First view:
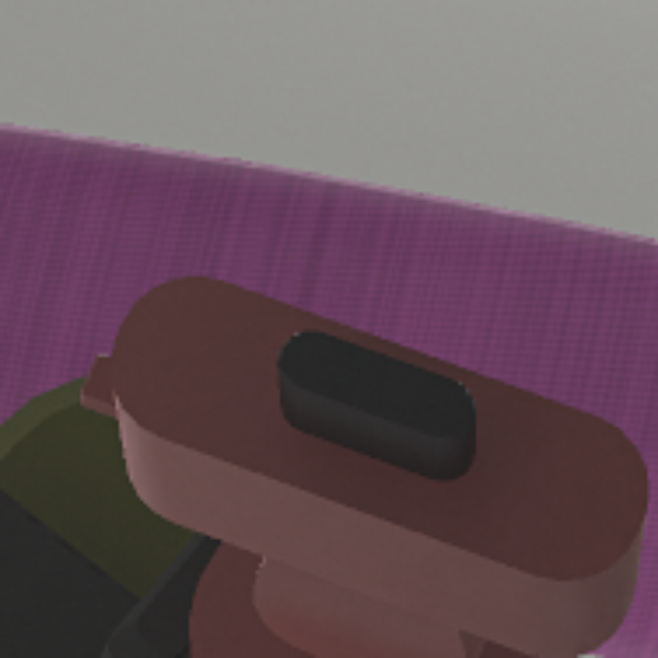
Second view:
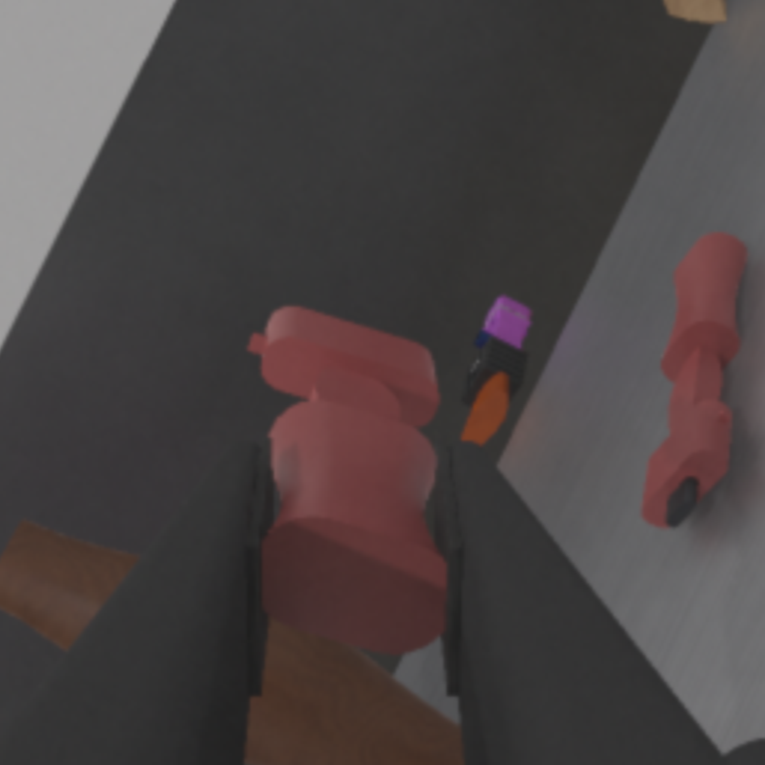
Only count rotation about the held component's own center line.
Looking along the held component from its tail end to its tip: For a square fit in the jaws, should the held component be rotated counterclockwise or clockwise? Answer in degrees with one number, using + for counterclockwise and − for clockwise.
+17.9
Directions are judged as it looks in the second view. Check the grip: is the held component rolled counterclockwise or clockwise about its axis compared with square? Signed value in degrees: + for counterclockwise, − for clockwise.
-17.9
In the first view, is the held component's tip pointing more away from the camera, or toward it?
Toward
